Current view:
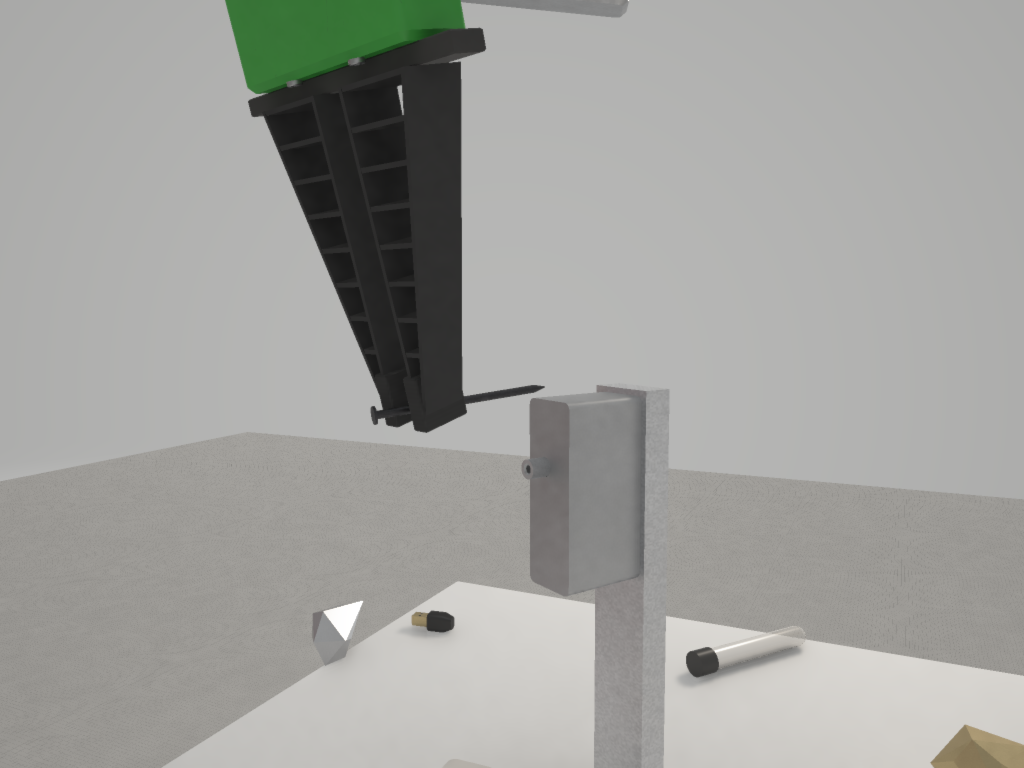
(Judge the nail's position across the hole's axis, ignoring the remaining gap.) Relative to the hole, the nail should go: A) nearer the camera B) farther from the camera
B
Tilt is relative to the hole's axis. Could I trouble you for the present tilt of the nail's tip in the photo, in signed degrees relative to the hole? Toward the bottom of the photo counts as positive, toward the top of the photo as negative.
-3.8°
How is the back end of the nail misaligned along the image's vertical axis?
Tilted down
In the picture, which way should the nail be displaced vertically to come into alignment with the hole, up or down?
Down
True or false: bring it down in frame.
True
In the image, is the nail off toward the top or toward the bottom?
Top
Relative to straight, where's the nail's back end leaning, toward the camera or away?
It's leaning away from the camera.
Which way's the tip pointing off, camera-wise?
Toward the camera.
